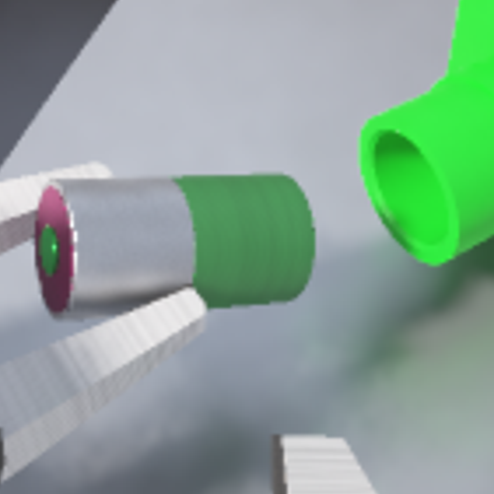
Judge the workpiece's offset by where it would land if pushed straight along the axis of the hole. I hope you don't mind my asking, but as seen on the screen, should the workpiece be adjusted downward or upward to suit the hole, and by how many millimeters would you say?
Downward, 3.2 mm
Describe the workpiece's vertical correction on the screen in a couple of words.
Move it down
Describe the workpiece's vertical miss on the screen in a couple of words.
Too far up
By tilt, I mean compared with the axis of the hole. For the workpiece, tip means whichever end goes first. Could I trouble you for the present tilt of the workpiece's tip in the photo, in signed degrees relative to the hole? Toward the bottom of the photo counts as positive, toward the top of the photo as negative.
+19°
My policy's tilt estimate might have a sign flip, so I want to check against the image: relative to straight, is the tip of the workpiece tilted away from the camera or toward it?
The tip is tilted away from the camera.
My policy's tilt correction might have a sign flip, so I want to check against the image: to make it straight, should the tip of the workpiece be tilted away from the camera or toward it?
The tip should be tilted toward the camera.
